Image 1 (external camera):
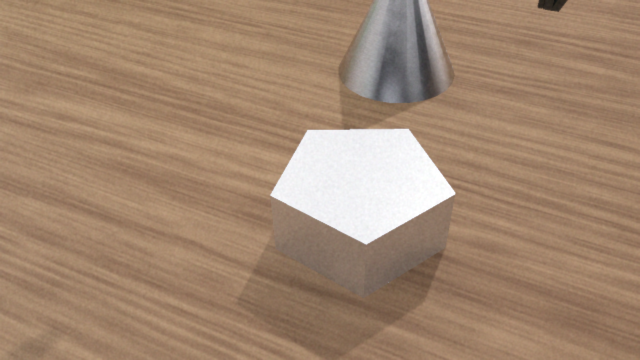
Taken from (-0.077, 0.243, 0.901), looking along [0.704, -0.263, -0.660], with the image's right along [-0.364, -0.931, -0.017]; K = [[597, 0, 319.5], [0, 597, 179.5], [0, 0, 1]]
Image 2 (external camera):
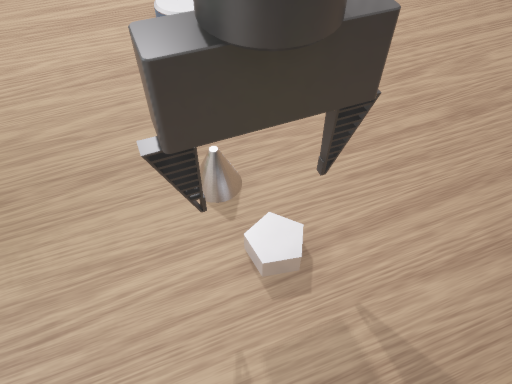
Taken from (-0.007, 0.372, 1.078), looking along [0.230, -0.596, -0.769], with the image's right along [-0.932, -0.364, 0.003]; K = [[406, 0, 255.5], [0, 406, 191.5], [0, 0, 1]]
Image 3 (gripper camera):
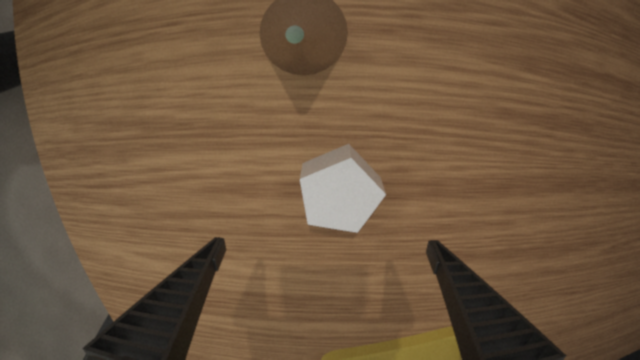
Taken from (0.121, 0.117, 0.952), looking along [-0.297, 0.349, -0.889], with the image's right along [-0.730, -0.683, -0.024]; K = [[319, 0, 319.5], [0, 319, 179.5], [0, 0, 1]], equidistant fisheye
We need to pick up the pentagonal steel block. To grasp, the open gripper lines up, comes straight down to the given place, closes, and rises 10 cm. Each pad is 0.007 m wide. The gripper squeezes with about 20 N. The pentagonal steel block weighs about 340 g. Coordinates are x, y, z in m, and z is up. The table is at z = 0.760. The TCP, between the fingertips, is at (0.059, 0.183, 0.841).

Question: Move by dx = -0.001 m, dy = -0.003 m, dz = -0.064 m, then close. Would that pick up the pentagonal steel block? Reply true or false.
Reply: true

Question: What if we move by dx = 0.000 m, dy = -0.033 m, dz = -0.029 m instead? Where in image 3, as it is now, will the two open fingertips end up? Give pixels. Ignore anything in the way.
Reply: (277, 170) and (460, 173)

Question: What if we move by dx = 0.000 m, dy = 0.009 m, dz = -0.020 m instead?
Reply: (227, 228) and (404, 231)

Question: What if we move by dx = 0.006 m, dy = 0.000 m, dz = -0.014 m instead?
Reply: (222, 219) and (412, 221)

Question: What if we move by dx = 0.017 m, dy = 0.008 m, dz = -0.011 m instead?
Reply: (196, 218) and (387, 222)

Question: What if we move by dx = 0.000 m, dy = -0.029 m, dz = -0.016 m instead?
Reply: (268, 187) and (463, 189)

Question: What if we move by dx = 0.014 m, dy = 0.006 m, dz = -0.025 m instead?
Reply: (210, 205) and (388, 208)

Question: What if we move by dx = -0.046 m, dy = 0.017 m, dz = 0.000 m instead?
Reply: (279, 308) and (447, 305)

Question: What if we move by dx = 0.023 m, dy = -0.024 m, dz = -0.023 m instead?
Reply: (227, 157) and (424, 159)
